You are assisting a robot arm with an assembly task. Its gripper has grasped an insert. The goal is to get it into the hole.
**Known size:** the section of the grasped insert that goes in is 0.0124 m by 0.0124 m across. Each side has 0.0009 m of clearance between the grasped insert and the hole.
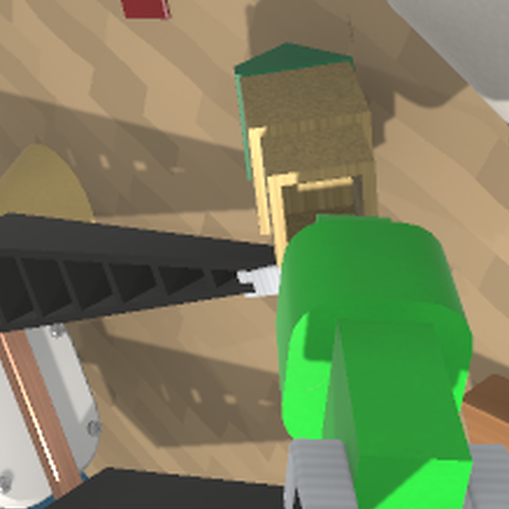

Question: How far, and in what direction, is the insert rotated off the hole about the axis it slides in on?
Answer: 11 degrees clockwise
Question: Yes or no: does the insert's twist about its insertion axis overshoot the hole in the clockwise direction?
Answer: Yes
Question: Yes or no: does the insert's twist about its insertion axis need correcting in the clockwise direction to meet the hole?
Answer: No
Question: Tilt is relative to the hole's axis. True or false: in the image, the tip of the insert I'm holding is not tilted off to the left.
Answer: True
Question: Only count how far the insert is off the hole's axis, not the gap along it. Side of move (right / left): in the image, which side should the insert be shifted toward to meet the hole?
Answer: Left
